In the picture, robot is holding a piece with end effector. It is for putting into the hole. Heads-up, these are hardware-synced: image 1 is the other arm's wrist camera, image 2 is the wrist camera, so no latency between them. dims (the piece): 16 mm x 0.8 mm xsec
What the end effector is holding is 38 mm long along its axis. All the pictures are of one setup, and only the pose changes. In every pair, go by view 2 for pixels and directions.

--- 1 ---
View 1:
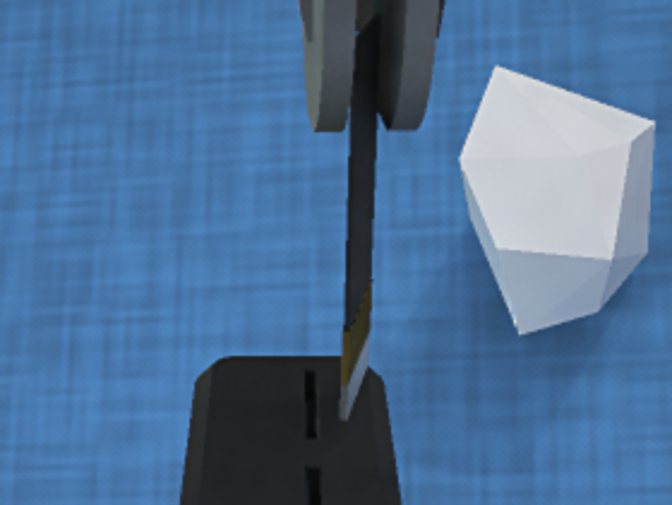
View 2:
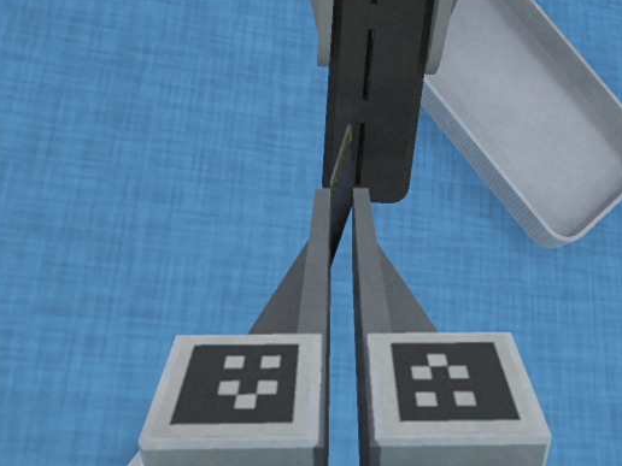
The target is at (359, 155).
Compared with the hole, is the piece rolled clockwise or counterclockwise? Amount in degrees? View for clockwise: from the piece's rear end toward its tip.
12° clockwise
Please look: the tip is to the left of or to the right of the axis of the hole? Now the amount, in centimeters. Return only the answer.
0.5 cm left
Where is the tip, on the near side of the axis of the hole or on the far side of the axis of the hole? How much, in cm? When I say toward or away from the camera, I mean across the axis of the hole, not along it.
0.1 cm to the near side
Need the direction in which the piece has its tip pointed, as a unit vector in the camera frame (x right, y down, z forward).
[-0.02, -0.51, 0.86]

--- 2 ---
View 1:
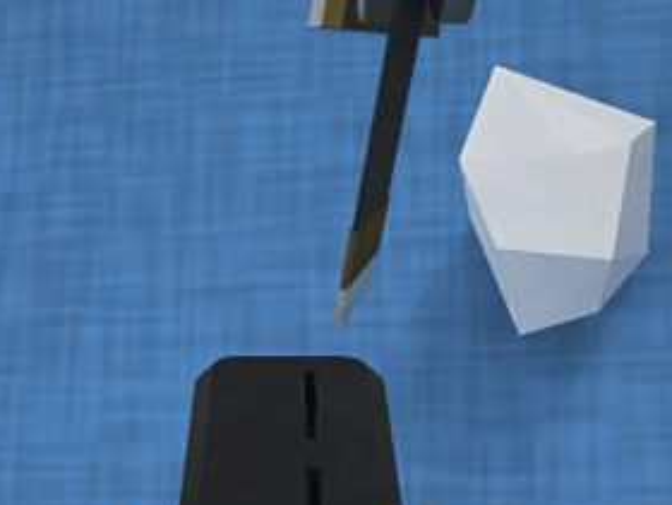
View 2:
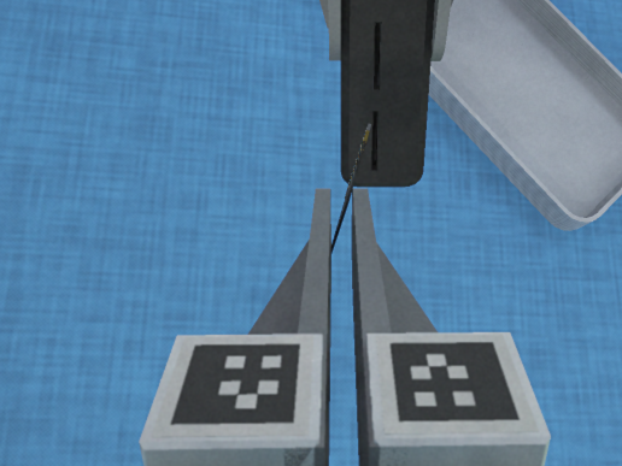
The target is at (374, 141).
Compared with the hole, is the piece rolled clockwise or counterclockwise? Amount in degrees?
16° clockwise
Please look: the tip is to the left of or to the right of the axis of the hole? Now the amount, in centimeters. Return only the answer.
0.4 cm left
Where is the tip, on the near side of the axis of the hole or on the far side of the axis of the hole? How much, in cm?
0.3 cm to the near side
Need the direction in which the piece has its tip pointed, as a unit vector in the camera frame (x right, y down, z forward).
[0.13, -0.52, 0.85]

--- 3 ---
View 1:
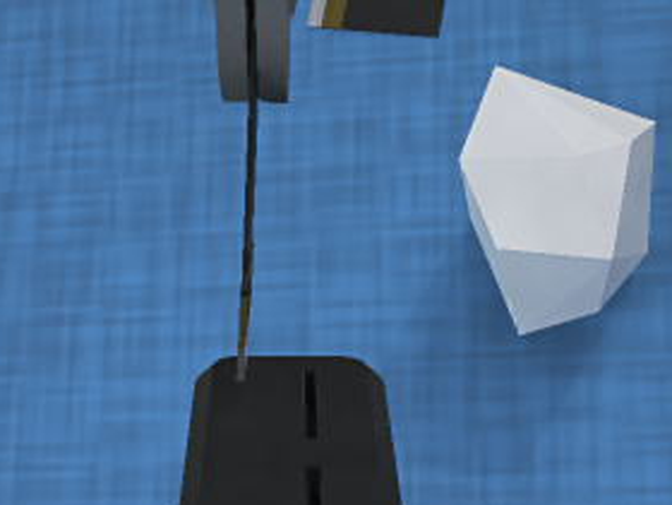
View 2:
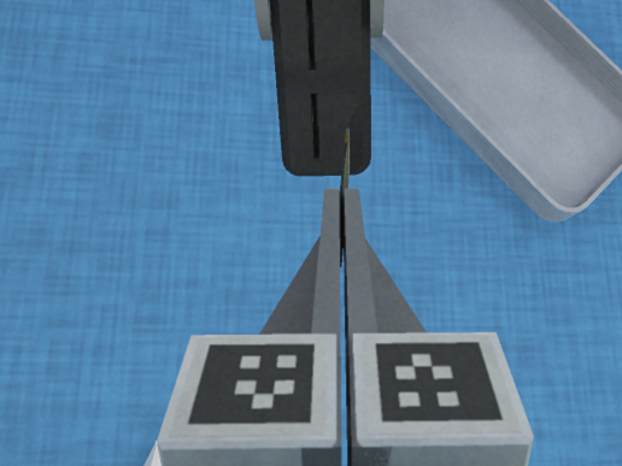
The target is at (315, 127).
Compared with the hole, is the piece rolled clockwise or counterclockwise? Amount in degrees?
2° clockwise
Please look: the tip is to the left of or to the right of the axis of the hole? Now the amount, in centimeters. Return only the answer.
0.8 cm right
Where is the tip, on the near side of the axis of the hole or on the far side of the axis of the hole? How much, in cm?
0.7 cm to the far side
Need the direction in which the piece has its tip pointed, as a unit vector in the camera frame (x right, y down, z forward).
[0.03, -0.46, 0.89]

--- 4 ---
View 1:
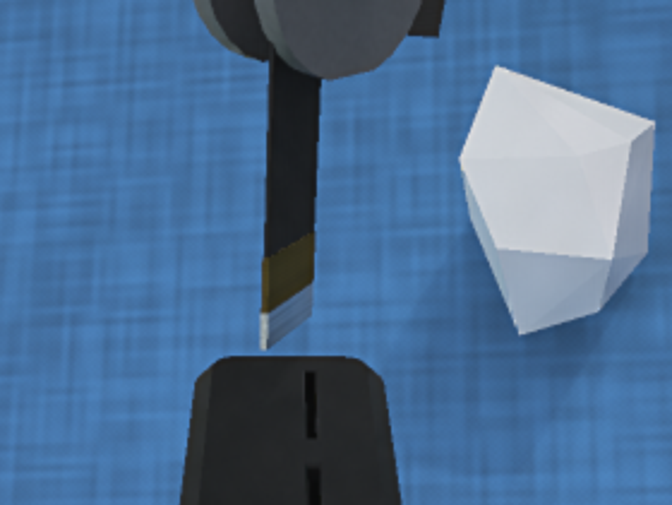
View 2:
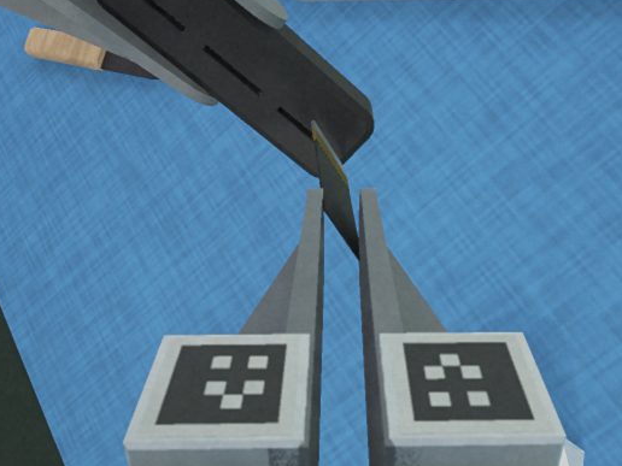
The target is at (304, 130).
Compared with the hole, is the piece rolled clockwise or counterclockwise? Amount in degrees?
19° clockwise
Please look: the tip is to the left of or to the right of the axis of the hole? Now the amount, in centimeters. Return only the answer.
0.6 cm right
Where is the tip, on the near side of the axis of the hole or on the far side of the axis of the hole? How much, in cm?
0.1 cm to the far side
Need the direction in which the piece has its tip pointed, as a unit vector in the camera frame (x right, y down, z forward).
[-0.11, -0.57, 0.81]
